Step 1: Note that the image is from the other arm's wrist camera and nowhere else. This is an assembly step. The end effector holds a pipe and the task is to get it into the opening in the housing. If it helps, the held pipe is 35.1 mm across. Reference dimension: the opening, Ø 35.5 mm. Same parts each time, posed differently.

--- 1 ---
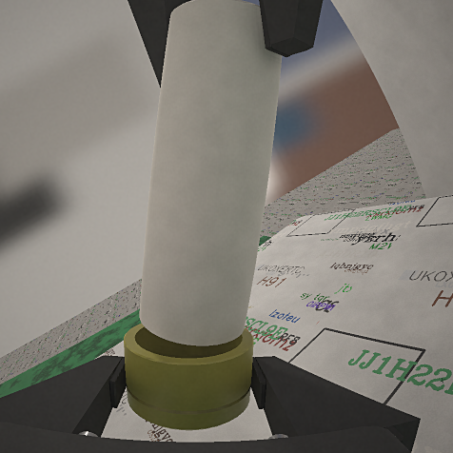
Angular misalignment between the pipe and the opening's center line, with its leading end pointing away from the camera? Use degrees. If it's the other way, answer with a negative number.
8
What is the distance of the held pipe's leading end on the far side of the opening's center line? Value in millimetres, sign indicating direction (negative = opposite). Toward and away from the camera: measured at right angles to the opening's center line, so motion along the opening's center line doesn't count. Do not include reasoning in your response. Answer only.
2
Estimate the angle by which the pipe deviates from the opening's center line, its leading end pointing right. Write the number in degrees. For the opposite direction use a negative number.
-6
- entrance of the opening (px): [188, 335]

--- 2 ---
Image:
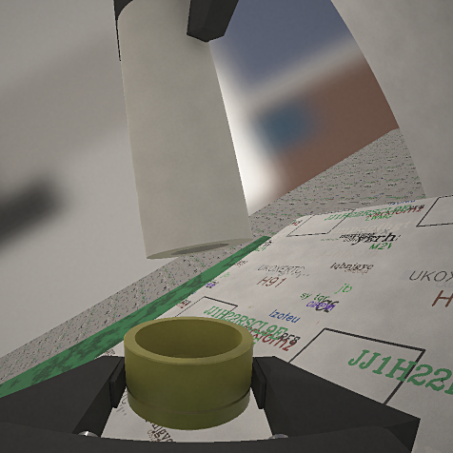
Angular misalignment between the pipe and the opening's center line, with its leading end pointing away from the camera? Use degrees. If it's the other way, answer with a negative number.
-12
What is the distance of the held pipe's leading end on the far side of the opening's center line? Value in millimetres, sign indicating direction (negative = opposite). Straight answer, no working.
3
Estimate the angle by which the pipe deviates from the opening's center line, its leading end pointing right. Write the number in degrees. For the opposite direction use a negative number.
10
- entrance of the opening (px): [188, 335]

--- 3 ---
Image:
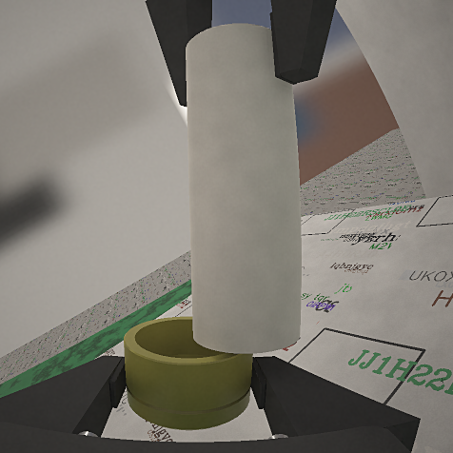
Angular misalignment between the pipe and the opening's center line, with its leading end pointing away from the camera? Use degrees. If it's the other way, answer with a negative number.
-2
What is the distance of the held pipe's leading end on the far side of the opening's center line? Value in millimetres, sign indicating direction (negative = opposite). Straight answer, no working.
0
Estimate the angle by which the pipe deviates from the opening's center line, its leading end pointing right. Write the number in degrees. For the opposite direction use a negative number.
2
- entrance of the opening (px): [188, 335]

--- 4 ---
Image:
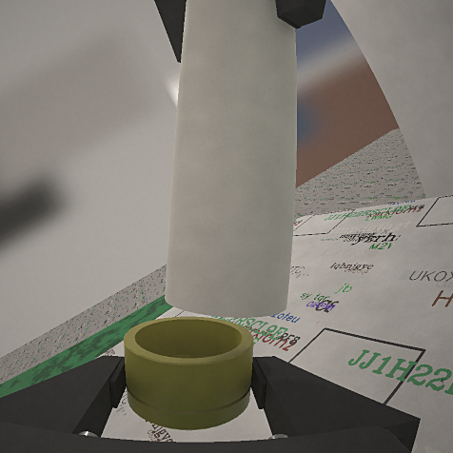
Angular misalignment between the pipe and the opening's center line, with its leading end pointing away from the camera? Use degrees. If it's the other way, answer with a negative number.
-3
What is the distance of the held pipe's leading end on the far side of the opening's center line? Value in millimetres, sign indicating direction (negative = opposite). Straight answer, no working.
-11
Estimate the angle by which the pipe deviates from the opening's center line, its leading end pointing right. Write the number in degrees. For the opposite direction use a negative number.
-3
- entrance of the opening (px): [188, 335]

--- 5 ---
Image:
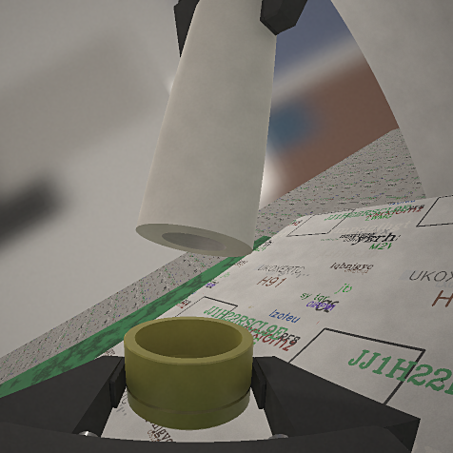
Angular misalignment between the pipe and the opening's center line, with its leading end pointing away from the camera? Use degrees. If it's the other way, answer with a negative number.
-18
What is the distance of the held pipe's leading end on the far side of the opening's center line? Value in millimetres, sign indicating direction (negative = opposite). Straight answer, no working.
-6
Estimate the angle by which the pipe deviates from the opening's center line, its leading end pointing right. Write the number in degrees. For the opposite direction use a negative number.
-10
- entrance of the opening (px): [188, 335]

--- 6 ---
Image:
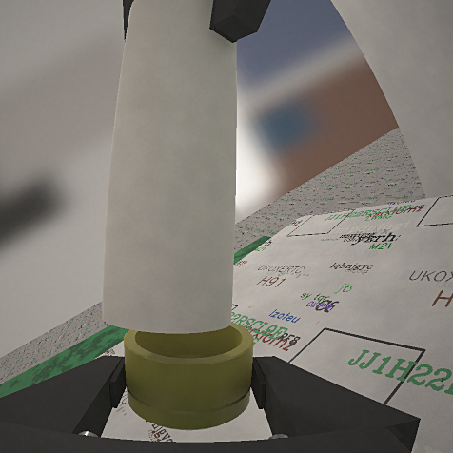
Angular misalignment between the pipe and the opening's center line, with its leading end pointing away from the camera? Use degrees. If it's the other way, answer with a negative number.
-8
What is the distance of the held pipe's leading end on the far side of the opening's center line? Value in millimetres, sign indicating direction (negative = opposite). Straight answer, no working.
-18
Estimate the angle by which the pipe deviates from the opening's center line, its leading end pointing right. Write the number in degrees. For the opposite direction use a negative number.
-2
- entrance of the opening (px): [188, 335]

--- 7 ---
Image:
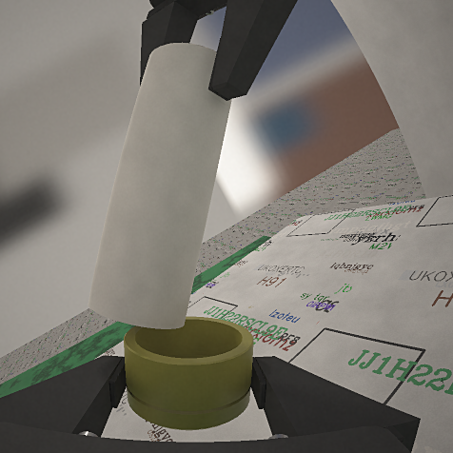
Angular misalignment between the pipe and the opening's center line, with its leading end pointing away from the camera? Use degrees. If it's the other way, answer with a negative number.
-6
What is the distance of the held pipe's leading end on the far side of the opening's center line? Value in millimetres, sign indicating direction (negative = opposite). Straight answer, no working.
12
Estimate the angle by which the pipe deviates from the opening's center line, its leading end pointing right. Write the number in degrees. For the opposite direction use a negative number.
-12
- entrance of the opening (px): [188, 335]

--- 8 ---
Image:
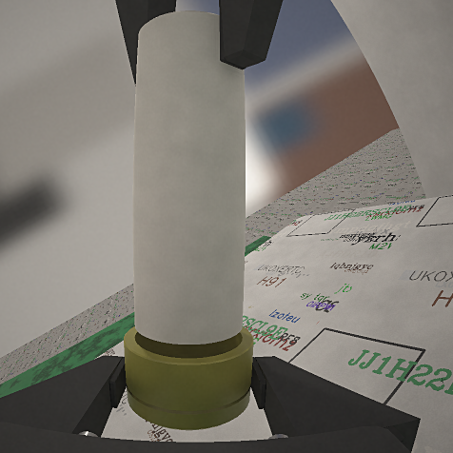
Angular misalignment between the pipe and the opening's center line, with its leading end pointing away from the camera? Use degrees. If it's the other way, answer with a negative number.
0
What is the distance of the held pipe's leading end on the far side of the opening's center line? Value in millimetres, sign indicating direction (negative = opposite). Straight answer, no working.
0
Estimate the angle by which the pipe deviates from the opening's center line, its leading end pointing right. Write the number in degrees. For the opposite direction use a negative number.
0
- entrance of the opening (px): [188, 335]
